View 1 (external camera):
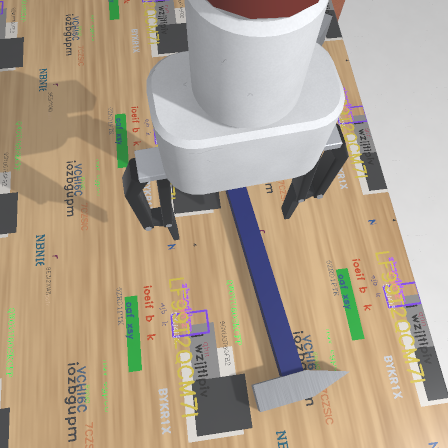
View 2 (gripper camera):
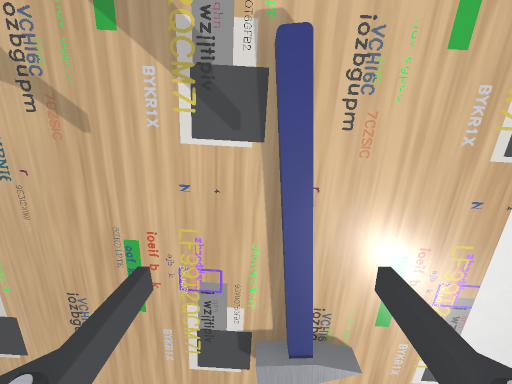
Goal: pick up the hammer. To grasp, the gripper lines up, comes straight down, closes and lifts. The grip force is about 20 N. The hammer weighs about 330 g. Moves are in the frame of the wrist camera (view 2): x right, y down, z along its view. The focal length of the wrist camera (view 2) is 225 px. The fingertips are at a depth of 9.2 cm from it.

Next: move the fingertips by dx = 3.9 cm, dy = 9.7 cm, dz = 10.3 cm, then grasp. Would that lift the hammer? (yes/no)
yes

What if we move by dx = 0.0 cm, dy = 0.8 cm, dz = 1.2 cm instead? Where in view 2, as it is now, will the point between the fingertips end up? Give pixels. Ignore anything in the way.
(261, 285)
